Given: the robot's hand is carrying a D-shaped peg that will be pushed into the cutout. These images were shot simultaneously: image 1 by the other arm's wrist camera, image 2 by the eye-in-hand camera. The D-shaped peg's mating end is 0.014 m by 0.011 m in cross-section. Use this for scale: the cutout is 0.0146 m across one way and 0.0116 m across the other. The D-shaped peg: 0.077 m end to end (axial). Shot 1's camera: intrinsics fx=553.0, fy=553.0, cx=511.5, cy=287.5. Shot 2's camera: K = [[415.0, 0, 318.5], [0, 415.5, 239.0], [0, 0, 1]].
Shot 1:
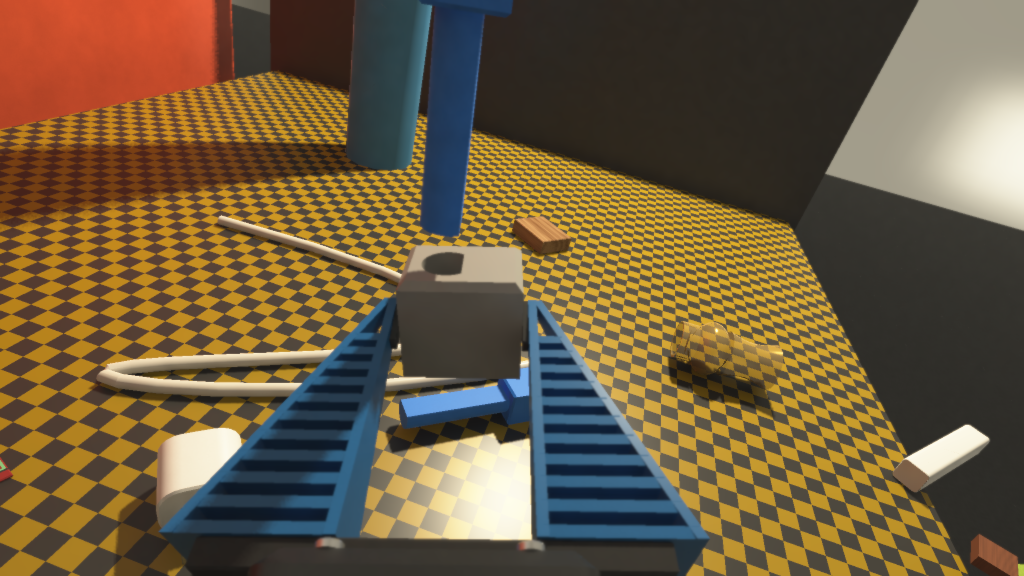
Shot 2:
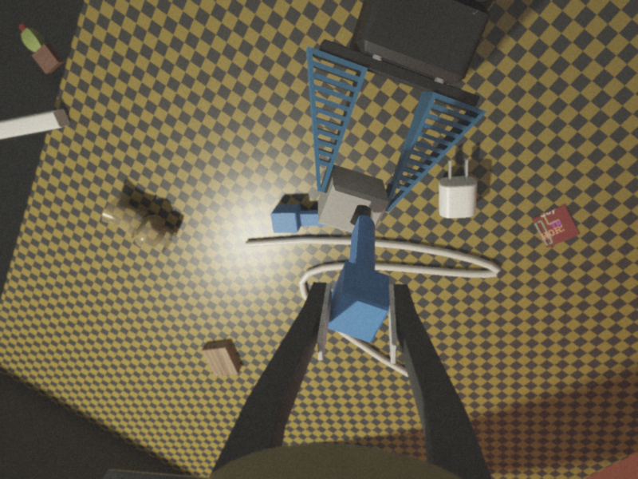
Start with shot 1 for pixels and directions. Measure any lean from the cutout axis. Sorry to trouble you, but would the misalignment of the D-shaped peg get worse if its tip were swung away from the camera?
Yes

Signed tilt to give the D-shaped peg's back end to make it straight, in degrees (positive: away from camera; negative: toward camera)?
+2°

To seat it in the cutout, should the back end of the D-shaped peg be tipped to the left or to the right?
left

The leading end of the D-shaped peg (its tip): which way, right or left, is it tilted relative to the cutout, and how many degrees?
Left, 7°

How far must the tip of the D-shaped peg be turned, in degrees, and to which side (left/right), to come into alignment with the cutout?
7 degrees, right
